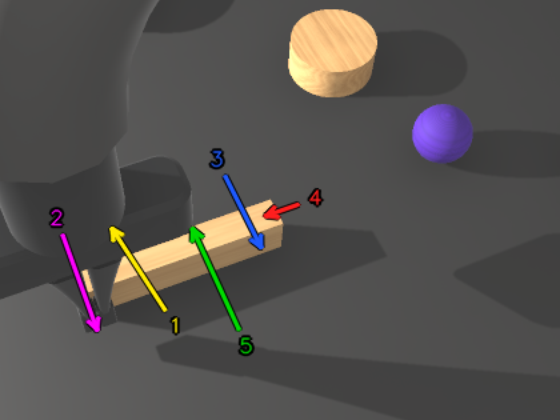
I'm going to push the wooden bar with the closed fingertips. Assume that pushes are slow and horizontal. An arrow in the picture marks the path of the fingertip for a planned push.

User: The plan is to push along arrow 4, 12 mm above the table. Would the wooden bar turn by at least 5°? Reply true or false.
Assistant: false
